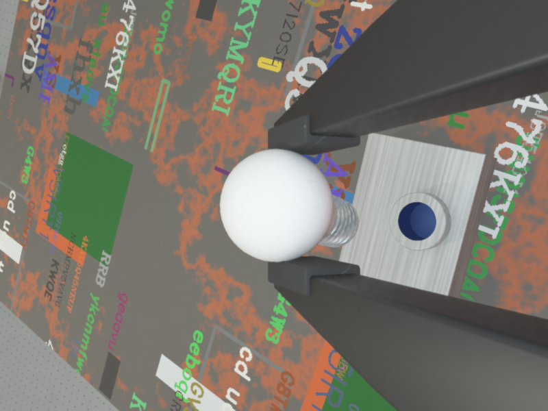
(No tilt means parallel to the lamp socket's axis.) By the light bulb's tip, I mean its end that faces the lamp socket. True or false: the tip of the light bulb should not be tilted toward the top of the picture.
False

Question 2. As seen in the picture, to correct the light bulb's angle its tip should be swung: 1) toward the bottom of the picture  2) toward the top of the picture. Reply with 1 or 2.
2

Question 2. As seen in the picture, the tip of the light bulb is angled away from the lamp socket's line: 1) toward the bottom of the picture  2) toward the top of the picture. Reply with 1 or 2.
1

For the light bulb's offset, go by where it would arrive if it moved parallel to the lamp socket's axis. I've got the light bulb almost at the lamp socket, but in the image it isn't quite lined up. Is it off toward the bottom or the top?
top

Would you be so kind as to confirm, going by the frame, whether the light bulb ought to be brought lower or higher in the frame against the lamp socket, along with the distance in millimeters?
Lower, 1.5 mm

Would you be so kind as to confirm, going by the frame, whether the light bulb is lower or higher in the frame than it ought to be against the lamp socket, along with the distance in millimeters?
Higher, 1.5 mm
